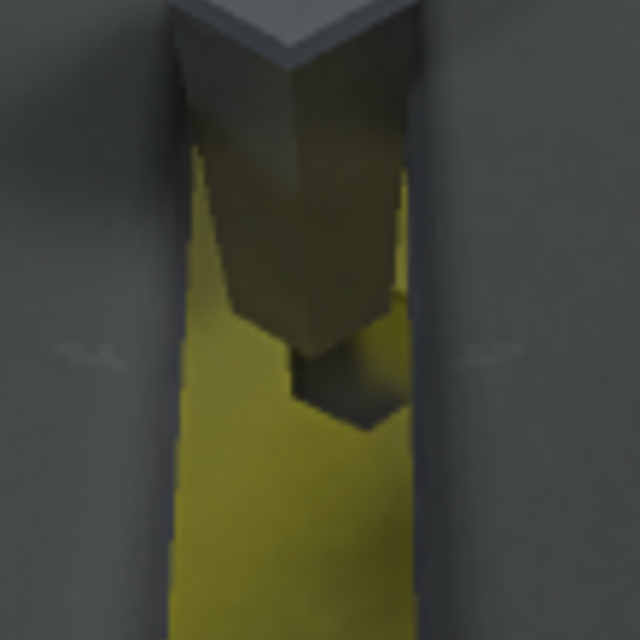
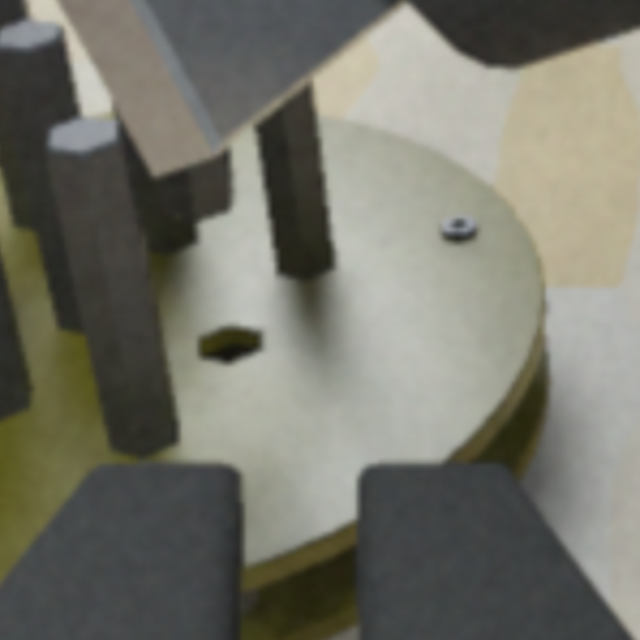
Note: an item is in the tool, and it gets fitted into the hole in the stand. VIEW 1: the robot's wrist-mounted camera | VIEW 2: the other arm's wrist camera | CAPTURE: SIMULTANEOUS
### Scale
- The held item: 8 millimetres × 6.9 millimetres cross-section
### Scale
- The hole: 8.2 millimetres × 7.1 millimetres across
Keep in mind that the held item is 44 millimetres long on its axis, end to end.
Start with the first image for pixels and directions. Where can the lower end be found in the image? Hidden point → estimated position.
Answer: (312, 268)

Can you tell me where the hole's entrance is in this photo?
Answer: (359, 349)

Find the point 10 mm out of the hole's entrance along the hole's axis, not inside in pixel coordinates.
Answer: (360, 297)

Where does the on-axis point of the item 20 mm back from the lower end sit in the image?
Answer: (304, 147)

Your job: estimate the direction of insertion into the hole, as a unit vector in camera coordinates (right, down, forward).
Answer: [0.00, 0.46, 0.89]

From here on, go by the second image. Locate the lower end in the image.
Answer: (200, 205)

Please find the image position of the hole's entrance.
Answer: (230, 344)

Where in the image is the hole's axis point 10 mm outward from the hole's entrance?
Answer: (216, 264)

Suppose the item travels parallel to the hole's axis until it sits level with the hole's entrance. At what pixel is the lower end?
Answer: (225, 356)

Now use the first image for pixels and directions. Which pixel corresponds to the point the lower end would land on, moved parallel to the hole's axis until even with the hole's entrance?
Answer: (317, 367)

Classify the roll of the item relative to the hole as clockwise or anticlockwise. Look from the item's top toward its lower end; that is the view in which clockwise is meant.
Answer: clockwise

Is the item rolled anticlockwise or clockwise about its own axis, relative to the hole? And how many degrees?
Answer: 5° clockwise

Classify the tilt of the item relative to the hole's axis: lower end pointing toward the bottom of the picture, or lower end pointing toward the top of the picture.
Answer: up

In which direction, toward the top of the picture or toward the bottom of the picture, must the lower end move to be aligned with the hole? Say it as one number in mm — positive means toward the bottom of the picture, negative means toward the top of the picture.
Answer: -0.9

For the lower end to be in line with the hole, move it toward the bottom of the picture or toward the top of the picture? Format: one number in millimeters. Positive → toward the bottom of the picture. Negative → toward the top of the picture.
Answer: -0.9
